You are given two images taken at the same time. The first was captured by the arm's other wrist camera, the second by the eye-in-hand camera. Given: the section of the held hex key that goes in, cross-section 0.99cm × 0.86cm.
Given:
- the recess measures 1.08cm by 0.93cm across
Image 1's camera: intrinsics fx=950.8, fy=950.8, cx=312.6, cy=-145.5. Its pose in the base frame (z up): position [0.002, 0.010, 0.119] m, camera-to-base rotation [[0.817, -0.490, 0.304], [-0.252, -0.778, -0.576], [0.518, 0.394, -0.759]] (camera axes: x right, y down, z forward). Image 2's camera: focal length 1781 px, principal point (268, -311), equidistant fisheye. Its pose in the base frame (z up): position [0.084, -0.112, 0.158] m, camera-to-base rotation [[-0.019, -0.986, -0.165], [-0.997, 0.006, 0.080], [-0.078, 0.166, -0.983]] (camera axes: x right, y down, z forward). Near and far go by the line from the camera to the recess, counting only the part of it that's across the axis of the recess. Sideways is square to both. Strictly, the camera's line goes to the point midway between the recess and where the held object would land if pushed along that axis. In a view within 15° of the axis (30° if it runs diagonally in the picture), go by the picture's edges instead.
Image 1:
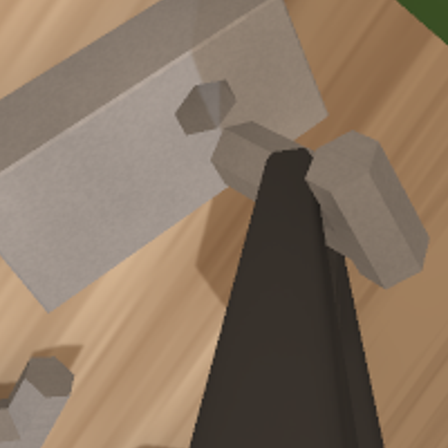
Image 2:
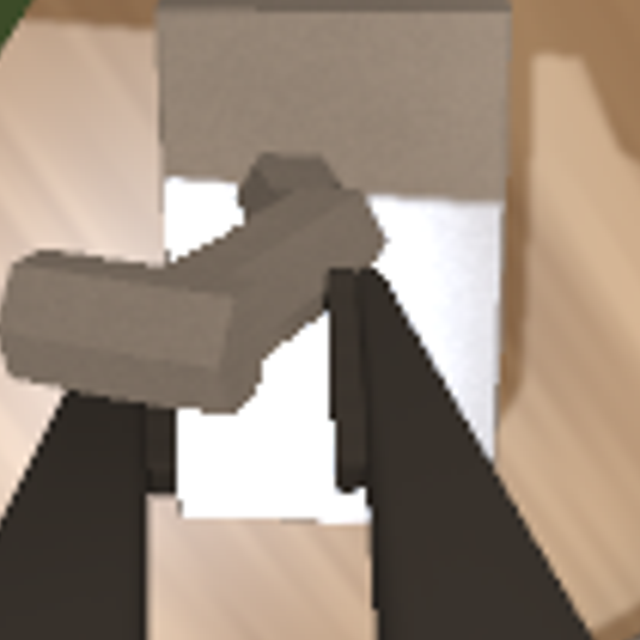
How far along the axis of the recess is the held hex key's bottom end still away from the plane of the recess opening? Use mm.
7 mm
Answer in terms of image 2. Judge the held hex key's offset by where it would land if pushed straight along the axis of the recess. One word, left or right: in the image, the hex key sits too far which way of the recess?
right
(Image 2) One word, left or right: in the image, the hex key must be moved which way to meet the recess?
left
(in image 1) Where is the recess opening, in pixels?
(206, 107)
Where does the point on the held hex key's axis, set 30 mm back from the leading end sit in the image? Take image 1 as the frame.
(362, 219)
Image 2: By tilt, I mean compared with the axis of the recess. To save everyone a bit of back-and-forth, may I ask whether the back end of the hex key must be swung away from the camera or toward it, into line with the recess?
Away
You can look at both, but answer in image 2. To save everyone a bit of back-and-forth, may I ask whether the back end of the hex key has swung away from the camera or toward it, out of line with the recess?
Toward
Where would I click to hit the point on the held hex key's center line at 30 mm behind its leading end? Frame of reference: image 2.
(197, 326)
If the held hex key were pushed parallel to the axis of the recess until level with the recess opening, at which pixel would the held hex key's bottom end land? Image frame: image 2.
(338, 199)
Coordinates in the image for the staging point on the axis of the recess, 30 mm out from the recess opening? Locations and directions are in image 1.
(305, 243)
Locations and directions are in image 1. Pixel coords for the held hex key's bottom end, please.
(236, 151)
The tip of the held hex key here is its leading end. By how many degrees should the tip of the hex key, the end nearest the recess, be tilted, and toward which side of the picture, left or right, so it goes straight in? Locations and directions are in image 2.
18° to the left
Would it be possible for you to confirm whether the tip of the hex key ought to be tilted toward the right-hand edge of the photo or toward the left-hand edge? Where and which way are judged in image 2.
It ought to be tilted toward the left-hand edge.
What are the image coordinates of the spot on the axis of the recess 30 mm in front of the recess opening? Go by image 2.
(265, 376)
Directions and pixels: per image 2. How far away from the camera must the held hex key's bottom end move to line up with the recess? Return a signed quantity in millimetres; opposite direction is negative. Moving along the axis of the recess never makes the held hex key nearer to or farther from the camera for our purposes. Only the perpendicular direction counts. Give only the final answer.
1
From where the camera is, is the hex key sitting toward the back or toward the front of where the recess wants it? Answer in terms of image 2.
front
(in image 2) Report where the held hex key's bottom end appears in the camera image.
(335, 234)
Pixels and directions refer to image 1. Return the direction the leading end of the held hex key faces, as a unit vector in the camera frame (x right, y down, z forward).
[-0.60, -0.04, 0.80]
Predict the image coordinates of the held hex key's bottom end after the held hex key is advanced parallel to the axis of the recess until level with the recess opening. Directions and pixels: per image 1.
(215, 123)
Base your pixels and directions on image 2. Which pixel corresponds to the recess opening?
(292, 201)
